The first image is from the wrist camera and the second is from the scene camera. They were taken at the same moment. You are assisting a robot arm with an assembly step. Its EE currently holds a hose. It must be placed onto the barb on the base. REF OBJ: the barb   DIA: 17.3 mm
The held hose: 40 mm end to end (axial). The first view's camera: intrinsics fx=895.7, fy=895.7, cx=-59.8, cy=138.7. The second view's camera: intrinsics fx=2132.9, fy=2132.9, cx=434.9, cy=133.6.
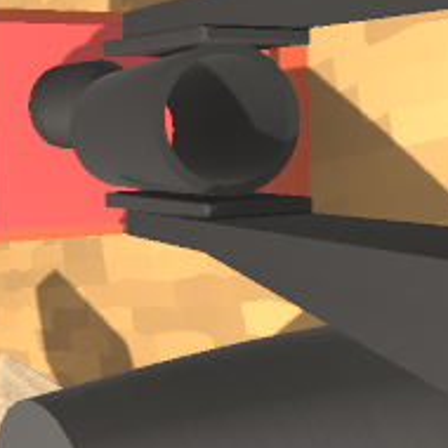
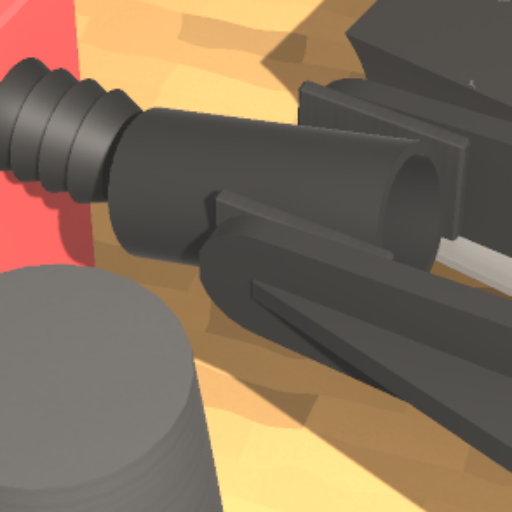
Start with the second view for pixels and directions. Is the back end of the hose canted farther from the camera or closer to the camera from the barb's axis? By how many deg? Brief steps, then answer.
If it were straight, the hose would be seen about 68° from end-on
It's seen about 59° from end-on
Its back end leans 68 - 59 = 9° closer to the camera, so its leading end points farther from the camera
Final answer: 9° closer
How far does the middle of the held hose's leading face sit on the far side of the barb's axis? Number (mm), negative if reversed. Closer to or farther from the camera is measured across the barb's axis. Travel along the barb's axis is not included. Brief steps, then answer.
The second view: leading end at (148, 182), barb at (126, 156)
The first view: leading end at (125, 129), barb at (115, 103)
Let g be the gap along the axis, d the offset away from the second view's camera, and s the offset downward in the second view
s ≈ 2.2 mm
In the second view it looks 4.1 mm out along the axis: 0.92 g + 0.39 d = 4.1
In the first view it looks 4.7 mm across the axis (down is positive): -0.62 d + 0.79 s = 4.7
Solving: g = 6.5 mm, d = -4.8 mm
Final answer: -4.8
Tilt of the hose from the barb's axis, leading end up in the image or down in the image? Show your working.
Leading end at (148, 182)
30 mm back along its center line: (341, 210)
If it were straight, that would be at (342, 255)
The difference has a component of 41.9 px up in the image
At about 7.48 px/mm, that's 41.9 / 7.48 = 5.6 mm
Its back end leans asin(5.6 / 30) = 11° that way, so its leading end points down in the image
Final answer: down
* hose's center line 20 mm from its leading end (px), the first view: (168, 125)
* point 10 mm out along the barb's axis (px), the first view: (147, 102)
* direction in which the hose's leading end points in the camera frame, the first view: [-0.14, 0.03, 0.99]
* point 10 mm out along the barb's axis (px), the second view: (188, 179)
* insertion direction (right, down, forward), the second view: [-0.91, -0.33, 0.27]
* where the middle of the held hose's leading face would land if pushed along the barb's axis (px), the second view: (108, 166)
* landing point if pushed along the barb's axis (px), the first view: (106, 129)
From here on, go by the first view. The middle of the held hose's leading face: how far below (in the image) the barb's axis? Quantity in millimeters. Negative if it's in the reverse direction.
4.8
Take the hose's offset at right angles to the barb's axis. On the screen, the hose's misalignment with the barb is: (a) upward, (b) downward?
(b) downward
